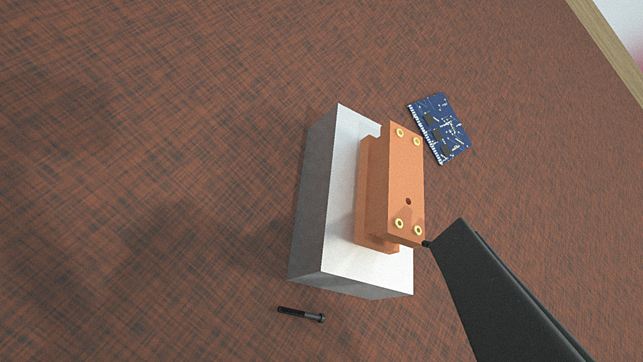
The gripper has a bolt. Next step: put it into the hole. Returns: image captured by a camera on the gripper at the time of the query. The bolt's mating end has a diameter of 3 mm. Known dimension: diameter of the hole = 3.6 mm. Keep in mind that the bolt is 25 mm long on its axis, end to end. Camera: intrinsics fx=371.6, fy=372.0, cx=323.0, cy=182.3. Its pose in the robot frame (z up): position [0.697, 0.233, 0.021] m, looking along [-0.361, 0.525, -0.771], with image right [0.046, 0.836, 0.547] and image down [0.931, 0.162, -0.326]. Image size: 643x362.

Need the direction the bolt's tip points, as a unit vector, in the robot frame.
[-0.33, 0.16, -0.93]
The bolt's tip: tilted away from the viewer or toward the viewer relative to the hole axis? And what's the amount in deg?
Unclear from this view: somewhere between 20 degrees toward and 26 degrees away. A closer look or another angle would help.
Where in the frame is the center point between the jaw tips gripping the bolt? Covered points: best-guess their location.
(455, 241)
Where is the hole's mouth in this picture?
(408, 201)
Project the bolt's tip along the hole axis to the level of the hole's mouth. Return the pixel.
(417, 245)
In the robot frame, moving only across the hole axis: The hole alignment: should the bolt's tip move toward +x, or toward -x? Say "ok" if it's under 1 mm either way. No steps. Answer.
-x
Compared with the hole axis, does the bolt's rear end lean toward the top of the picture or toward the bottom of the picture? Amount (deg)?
Hard to tell from this view: somewhere between 8 degrees down and 42 degrees down. A closer look or another angle would help.
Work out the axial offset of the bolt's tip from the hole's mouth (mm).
3.8
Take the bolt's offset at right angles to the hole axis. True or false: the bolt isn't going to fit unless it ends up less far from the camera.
False
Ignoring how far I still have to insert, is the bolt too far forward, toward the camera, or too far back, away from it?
It's too far forward.
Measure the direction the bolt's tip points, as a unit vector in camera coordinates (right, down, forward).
[-0.39, 0.02, 0.92]
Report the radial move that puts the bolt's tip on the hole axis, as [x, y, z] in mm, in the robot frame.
[-20.2, -1.9, 0.0]
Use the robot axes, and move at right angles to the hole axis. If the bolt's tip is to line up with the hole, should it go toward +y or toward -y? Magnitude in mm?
1.9 mm -y
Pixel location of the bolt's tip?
(423, 243)
